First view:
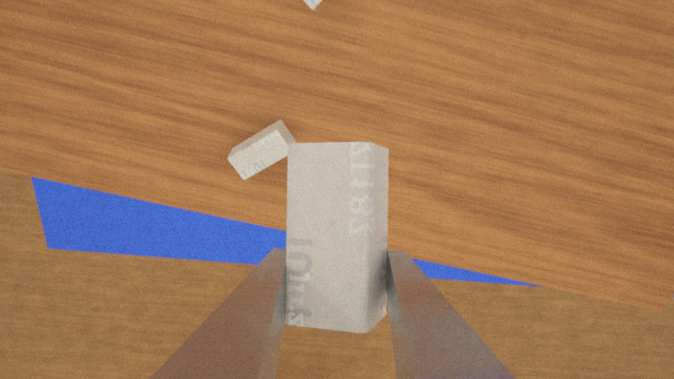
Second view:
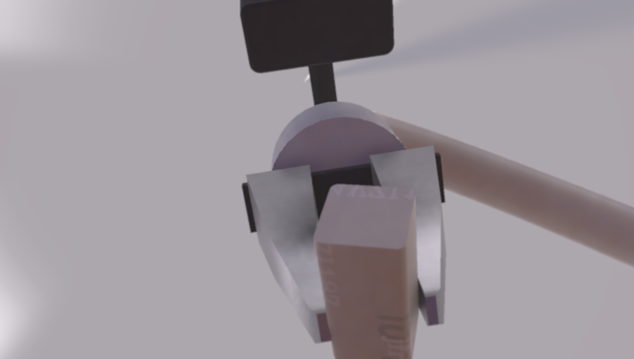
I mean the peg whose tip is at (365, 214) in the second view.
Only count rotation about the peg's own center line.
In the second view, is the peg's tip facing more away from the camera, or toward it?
toward

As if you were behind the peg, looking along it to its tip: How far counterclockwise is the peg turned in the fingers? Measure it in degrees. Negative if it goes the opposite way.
19

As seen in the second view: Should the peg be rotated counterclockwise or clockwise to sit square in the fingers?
counterclockwise

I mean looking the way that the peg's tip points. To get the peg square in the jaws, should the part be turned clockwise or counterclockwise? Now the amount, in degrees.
clockwise, 19°

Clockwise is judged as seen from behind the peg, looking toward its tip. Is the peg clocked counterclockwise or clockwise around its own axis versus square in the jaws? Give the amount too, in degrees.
counterclockwise, 19°
